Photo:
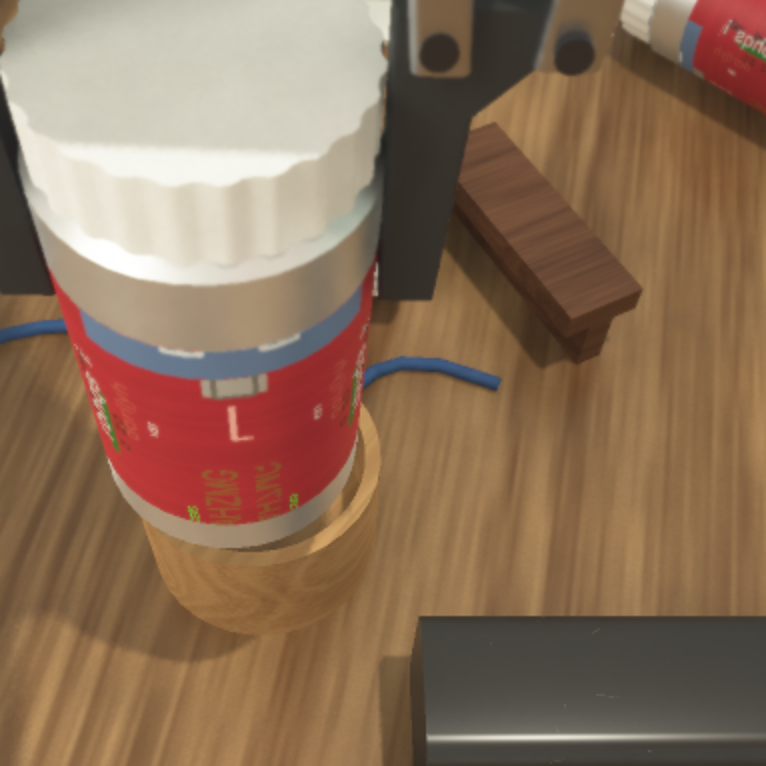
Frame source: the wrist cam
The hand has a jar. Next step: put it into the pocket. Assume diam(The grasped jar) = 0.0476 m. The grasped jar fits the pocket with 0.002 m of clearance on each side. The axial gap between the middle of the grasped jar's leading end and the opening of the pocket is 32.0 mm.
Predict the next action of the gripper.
Shift the jar 4.2 mm right and 18.4 mm away from the camera. Then push it straight in.

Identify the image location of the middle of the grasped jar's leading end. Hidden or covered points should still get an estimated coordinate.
(233, 444)

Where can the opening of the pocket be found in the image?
(255, 454)

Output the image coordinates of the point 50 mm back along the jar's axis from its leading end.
(216, 262)

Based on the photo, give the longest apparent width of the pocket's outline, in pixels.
221 px

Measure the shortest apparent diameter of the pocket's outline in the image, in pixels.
183 px

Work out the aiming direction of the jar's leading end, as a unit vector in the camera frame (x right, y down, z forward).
[-0.06, 0.46, 0.88]

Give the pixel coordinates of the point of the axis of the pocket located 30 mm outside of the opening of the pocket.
(245, 373)

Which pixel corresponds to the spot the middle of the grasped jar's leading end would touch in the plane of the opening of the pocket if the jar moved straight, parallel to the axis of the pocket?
(246, 524)

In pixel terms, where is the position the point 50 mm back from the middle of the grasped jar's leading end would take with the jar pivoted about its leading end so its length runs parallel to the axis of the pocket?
(204, 256)

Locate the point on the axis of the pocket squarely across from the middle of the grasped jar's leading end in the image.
(244, 367)
